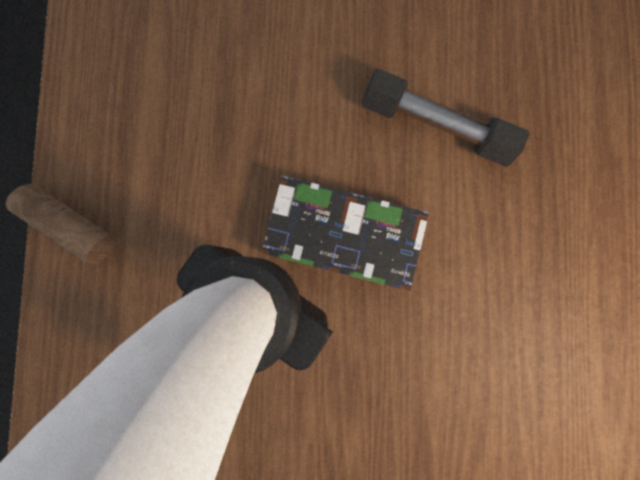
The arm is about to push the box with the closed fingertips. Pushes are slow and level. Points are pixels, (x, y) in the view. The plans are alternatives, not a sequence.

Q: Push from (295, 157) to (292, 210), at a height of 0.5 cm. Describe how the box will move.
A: It slides, and turns counterclockwise by about 20° (seen from above).

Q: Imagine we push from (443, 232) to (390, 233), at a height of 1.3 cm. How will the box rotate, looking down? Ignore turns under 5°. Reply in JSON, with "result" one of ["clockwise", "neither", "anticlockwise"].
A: {"result": "neither"}

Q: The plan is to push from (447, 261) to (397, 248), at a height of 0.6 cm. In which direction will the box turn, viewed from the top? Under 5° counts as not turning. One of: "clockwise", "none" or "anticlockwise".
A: none

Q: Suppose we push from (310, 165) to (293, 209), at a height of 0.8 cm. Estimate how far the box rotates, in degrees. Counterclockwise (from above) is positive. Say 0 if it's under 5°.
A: 19

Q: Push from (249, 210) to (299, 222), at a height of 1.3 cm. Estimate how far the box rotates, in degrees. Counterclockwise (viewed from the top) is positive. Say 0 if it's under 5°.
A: 0

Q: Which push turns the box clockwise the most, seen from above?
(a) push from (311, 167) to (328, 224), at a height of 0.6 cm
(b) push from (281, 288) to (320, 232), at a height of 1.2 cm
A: (b)
